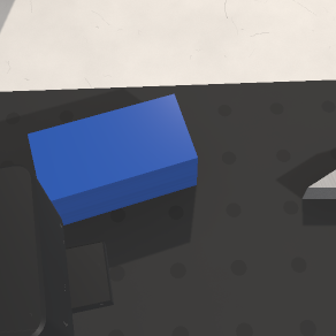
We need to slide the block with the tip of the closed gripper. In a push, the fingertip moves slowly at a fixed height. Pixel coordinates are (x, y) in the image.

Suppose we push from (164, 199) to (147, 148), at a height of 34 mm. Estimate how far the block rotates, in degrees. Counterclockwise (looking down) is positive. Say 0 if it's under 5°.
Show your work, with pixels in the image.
In the image, it goes mostly up.
The center of mass is at (115, 160). Projected to the push's height, it's at (113, 152).
The push's line passes right of the center of mass.
Pushing up, right of the center of mass, turns it counterclockwise.
Answer: 25
